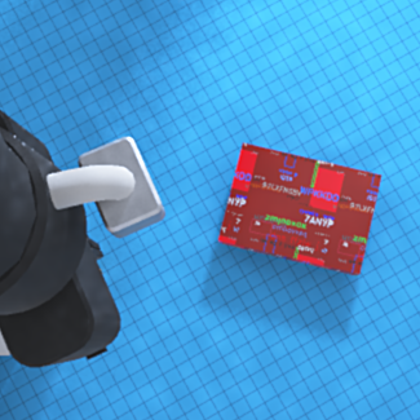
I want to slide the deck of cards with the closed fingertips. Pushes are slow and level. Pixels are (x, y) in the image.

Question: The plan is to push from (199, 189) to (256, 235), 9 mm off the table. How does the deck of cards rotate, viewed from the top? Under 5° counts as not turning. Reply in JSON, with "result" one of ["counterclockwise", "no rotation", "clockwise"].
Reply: {"result": "counterclockwise"}
